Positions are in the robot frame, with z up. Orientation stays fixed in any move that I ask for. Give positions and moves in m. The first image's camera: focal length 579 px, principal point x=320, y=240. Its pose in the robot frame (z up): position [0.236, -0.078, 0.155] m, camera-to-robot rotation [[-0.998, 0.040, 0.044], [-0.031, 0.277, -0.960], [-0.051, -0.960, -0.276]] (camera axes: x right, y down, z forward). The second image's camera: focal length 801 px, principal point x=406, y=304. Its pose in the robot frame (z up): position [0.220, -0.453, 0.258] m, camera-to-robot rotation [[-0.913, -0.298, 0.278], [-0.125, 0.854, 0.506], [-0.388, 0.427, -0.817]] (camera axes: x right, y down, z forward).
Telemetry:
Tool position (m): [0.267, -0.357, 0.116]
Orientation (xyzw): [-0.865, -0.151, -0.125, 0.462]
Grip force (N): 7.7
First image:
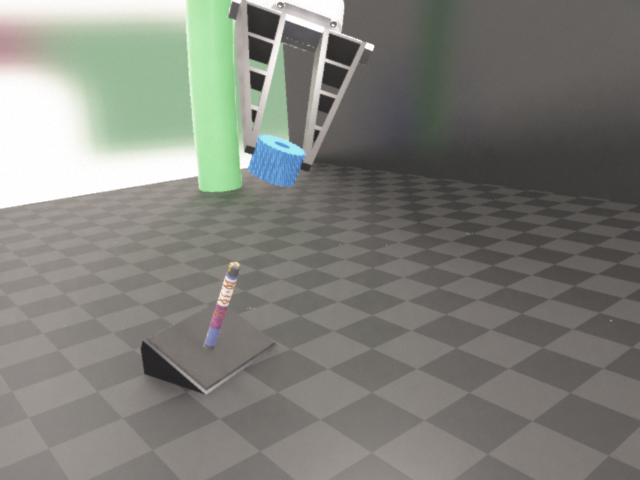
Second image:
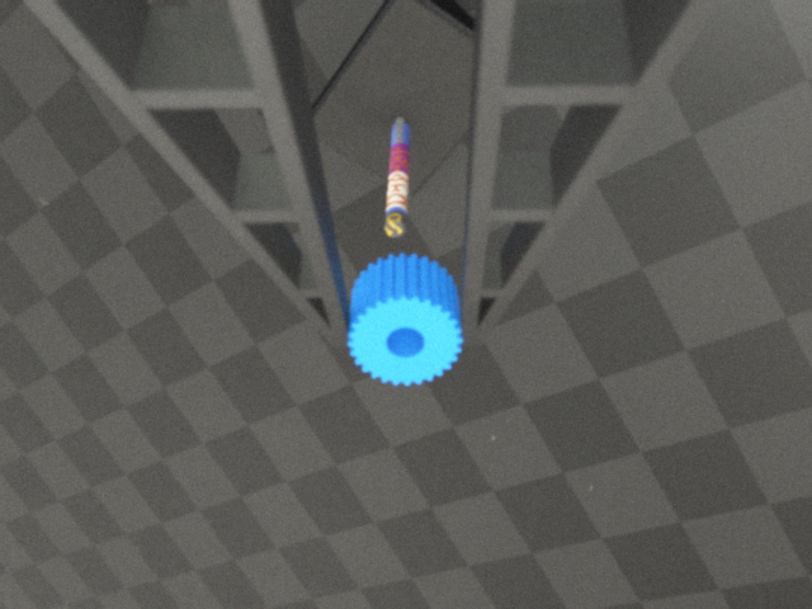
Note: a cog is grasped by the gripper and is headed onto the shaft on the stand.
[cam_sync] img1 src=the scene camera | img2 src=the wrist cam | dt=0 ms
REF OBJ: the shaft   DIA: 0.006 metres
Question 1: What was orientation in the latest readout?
[-0.865, -0.151, -0.125, 0.462]
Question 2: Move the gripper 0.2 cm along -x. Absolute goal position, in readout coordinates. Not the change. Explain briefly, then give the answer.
Now at [0.267, -0.357, 0.116]
Move by [-0.002, 0.000, 0.000]
x: 0.267 - 0.002 = 0.265
y: -0.357 + 0.000 = -0.357
z: 0.116 + 0.000 = 0.116
Answer: [0.265, -0.357, 0.116]
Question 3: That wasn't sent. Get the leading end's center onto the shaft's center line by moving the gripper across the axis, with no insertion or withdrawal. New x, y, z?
[0.270, -0.341, 0.113]
